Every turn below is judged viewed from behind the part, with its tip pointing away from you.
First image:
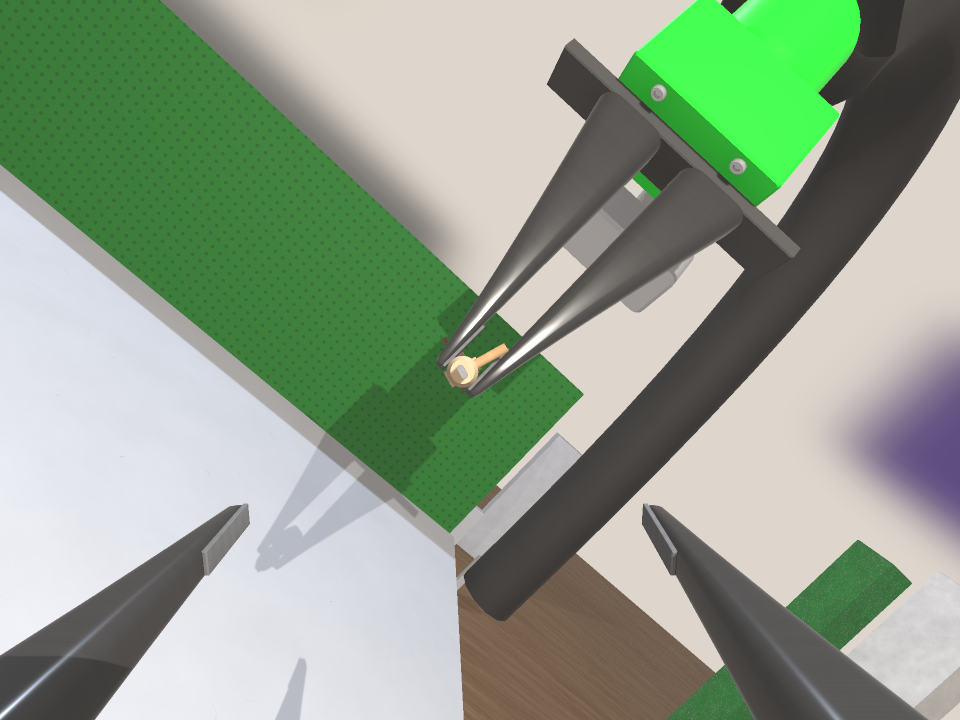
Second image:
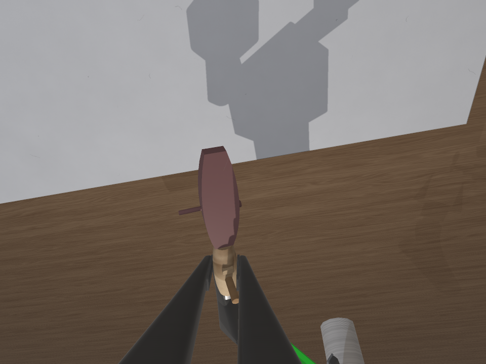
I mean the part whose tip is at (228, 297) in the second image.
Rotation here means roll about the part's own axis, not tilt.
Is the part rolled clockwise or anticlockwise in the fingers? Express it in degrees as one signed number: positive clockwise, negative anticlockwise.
-17.2
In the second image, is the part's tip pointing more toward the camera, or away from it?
Away
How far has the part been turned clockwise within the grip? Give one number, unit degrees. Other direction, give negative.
-17.2
